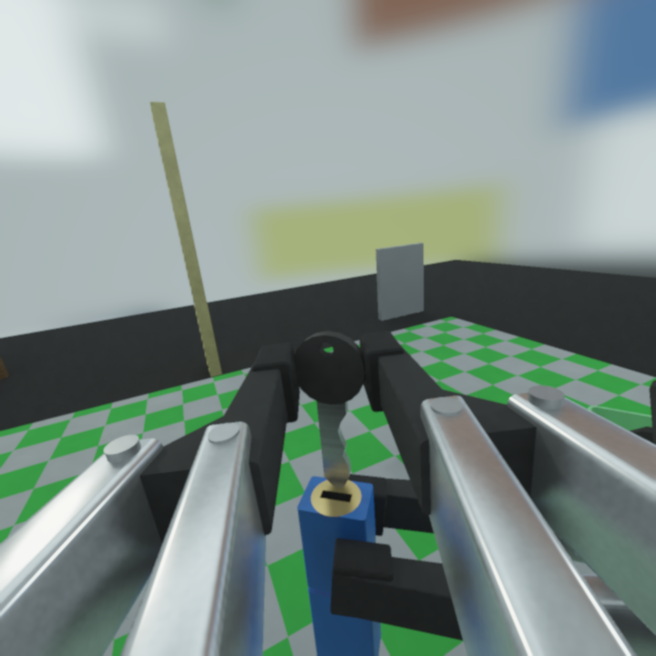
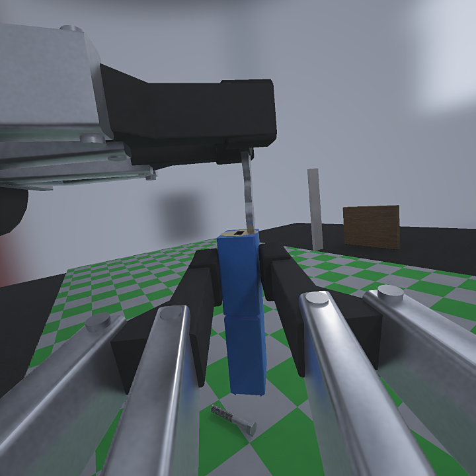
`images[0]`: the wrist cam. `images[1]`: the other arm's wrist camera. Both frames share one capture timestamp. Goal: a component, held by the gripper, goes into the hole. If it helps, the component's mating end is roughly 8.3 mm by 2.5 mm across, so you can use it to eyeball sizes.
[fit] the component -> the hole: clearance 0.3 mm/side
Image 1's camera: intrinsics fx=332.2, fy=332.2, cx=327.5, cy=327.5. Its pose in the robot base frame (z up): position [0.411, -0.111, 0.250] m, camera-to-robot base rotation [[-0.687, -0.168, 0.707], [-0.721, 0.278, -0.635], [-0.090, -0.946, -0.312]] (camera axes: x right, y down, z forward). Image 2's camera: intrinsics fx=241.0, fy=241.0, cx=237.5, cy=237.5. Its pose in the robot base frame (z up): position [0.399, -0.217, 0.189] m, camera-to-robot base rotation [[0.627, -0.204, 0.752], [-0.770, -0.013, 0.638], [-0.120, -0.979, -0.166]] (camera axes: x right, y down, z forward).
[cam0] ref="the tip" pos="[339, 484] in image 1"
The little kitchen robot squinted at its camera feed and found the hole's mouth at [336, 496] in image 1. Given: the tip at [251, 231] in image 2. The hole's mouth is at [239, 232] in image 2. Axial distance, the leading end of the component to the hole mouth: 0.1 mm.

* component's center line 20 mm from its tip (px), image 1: [334, 425]
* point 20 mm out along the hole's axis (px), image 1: [330, 434]
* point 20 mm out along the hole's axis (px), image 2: [235, 178]
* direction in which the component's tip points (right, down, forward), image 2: [0.07, 0.98, 0.17]
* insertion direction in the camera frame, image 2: [0.07, 0.98, 0.17]
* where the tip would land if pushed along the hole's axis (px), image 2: [251, 232]
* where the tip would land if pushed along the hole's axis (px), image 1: [339, 485]
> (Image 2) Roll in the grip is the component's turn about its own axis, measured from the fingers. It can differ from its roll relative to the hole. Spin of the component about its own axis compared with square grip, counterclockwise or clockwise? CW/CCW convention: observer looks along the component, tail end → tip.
clockwise
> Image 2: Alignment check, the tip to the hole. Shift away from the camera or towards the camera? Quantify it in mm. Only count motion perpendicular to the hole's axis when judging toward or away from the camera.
1 mm away
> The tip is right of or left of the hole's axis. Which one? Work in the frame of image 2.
right
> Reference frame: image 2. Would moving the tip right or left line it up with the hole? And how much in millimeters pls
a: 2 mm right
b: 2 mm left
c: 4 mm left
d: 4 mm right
c
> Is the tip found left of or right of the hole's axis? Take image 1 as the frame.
right
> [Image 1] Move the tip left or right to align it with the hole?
left
